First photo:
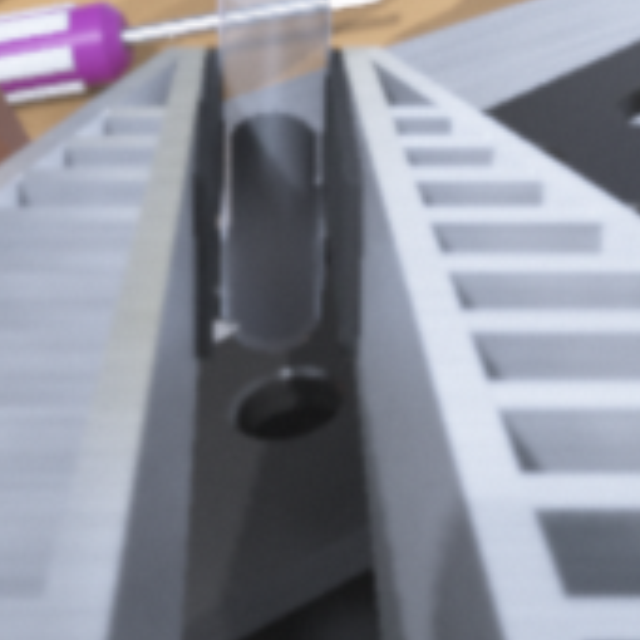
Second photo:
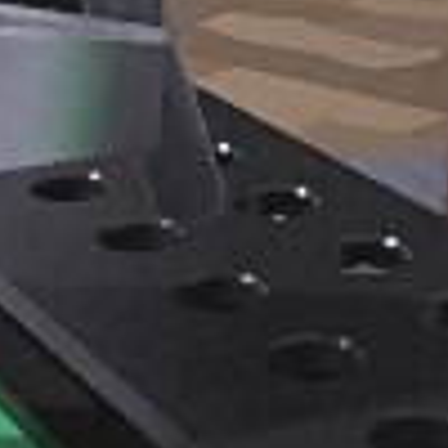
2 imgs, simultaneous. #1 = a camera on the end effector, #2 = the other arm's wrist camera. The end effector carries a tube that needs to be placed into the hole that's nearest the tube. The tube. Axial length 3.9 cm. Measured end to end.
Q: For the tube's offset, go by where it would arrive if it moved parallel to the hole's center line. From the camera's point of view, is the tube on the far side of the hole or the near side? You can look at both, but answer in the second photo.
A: The near side
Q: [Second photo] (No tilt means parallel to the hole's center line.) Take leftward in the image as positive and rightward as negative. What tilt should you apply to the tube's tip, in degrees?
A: 13°
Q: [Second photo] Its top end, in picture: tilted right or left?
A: left
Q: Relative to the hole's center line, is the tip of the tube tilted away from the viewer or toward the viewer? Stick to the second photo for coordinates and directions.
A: away
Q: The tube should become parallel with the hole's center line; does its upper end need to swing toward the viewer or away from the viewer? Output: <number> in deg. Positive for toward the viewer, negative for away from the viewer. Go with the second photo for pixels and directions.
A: -13
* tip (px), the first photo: (272, 319)
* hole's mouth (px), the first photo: (286, 403)
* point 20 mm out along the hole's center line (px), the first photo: (242, 232)
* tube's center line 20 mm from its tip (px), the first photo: (273, 159)
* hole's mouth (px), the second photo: (218, 291)
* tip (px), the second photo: (192, 209)
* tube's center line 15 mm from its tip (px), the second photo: (159, 110)
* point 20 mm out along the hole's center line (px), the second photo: (213, 142)
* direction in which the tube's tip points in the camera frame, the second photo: [0.29, 0.80, 0.53]
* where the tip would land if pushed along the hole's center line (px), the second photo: (195, 295)
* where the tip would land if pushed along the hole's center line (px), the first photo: (297, 418)
